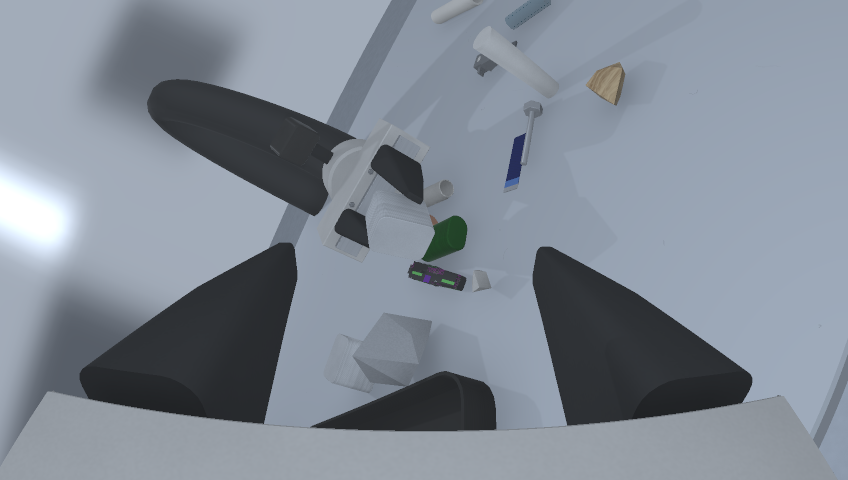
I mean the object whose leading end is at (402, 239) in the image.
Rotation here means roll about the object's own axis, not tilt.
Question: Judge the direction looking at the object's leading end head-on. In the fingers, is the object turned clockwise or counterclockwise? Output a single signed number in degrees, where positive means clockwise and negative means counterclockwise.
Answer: -14
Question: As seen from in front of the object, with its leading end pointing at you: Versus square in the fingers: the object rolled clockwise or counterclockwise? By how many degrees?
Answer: counterclockwise, 14 degrees
